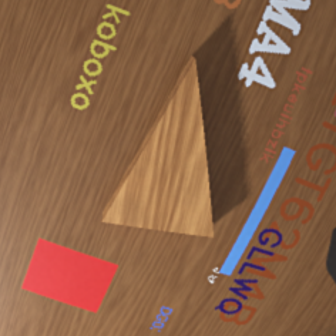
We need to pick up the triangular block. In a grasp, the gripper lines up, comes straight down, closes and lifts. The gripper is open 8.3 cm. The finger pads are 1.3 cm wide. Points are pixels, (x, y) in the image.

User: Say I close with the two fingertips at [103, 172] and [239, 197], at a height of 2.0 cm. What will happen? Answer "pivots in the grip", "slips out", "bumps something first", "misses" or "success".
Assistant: misses
